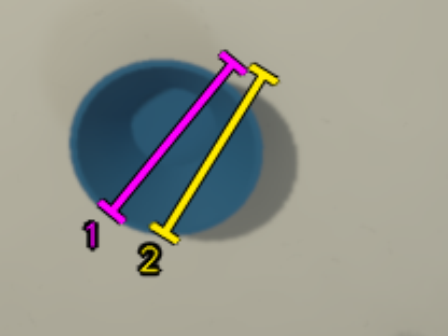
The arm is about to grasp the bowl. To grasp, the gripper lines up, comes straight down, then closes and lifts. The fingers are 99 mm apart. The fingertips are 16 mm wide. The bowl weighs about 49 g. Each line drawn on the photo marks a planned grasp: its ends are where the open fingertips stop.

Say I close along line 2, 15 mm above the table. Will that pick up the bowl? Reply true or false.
true
